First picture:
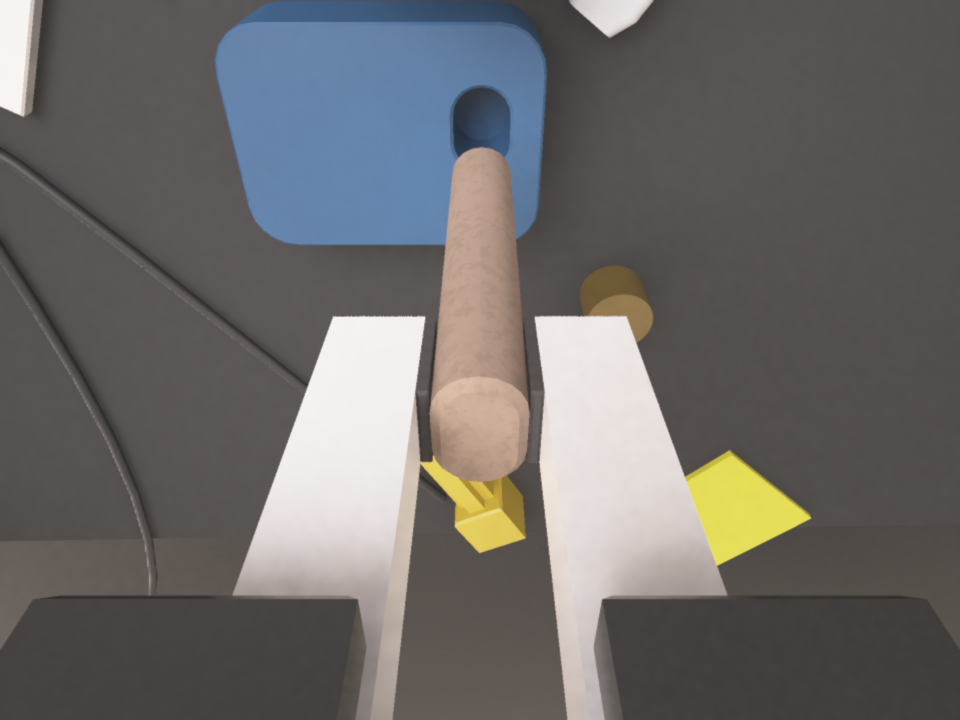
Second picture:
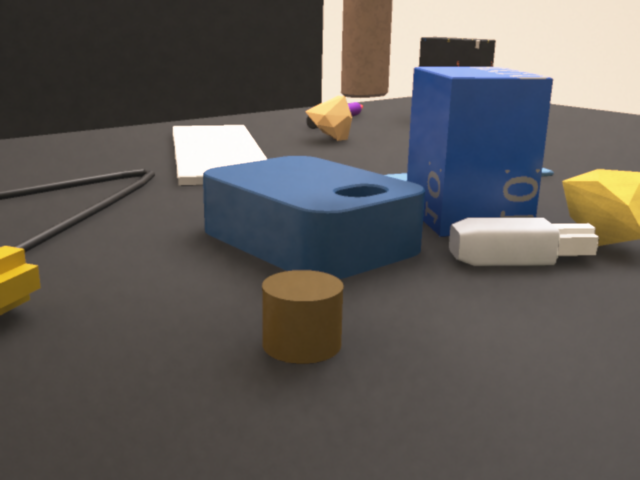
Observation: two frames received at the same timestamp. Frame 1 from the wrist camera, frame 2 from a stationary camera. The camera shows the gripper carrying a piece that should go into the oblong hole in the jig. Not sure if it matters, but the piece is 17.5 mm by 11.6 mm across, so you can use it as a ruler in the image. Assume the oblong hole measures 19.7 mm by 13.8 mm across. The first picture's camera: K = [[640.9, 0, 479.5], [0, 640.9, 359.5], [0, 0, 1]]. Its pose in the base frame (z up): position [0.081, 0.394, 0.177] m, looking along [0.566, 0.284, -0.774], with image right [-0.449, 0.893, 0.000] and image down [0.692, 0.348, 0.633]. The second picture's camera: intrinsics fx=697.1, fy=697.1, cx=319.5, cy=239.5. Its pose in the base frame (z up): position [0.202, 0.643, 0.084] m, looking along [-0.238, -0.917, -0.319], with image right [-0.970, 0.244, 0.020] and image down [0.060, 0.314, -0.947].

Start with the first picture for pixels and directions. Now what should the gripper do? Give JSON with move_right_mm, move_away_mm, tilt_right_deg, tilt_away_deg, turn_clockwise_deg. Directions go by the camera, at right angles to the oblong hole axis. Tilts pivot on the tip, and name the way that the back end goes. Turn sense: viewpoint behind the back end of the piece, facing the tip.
{"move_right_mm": 0.1, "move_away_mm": 0.0, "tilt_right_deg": 0, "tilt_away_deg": 0, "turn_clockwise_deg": 0}

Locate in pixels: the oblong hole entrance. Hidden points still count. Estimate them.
(481, 130)

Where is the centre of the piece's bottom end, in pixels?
(481, 188)

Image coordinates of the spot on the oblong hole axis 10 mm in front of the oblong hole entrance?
(481, 146)

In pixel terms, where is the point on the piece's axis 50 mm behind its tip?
(480, 339)

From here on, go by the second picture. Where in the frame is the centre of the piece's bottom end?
(364, 95)

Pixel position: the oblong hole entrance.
(361, 190)

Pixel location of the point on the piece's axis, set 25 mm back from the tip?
(367, 16)

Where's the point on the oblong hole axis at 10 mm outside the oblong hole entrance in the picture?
(362, 161)

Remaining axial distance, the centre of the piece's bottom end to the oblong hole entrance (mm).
32 mm

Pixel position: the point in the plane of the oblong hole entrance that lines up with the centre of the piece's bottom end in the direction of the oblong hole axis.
(360, 190)

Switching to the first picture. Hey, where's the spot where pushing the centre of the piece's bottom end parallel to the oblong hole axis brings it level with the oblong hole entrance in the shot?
(481, 130)
